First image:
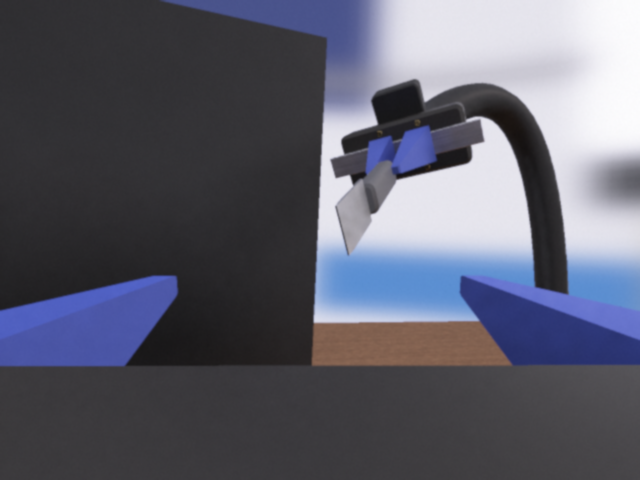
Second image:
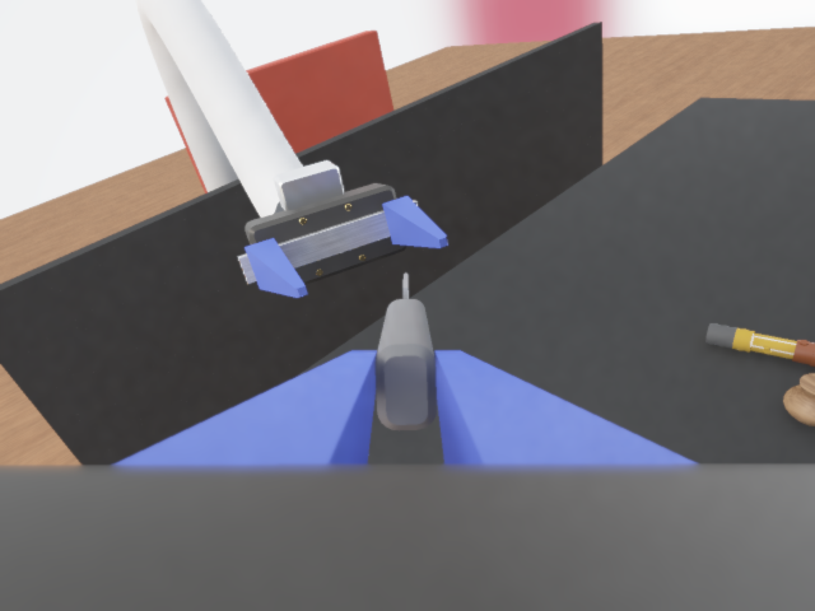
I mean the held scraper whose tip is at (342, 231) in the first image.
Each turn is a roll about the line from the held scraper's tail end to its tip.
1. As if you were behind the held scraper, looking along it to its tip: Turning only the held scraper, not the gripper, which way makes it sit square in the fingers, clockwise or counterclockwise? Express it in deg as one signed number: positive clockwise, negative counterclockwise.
2

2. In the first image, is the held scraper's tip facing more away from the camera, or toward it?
Toward

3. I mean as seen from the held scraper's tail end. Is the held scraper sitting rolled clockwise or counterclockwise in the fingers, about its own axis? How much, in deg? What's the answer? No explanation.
2° counterclockwise

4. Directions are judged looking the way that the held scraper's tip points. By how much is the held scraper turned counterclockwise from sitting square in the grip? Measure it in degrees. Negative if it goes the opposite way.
2
